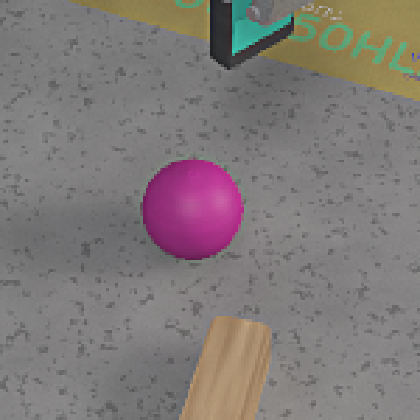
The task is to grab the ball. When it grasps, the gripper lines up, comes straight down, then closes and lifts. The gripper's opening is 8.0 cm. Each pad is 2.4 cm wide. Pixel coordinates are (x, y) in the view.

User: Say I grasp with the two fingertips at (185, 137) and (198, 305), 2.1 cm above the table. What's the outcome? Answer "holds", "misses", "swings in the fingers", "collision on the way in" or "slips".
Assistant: holds
